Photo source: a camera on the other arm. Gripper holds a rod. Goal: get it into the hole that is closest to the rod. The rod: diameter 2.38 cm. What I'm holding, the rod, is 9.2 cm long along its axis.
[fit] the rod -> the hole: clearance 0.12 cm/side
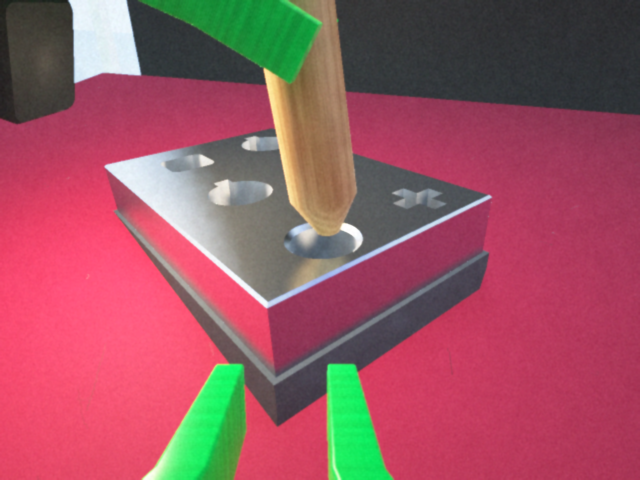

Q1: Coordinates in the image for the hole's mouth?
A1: (322,238)
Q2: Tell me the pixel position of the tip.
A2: (328,230)
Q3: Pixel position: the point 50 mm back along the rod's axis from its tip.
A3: (306,89)
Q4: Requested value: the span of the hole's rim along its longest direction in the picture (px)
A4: 68 px
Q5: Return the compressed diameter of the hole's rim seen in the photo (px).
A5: 33 px
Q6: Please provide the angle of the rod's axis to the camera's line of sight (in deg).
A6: 64°
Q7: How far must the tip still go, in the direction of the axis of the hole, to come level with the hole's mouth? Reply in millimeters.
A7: 5.0 mm
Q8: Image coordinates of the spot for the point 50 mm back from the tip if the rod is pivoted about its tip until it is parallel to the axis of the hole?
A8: (323,88)
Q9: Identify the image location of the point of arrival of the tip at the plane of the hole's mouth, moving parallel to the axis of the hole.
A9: (329,242)
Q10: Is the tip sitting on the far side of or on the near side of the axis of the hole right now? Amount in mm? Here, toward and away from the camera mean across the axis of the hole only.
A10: near side, 3.3 mm
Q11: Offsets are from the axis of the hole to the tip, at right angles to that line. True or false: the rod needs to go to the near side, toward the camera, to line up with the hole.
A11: False
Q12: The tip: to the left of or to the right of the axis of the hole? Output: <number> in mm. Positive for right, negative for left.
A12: 2.3
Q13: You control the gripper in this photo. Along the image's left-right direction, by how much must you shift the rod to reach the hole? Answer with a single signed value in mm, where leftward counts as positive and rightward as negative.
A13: +2.3 mm
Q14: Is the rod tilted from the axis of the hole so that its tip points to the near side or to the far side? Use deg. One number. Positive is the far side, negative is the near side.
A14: -1
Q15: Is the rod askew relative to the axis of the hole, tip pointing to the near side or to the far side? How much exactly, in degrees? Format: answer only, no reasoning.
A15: near side, 1°
